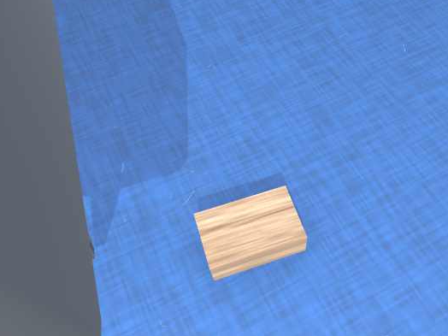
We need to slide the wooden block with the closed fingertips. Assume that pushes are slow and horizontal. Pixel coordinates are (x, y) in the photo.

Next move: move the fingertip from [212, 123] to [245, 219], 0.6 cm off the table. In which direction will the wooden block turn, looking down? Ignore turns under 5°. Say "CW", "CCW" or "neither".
neither
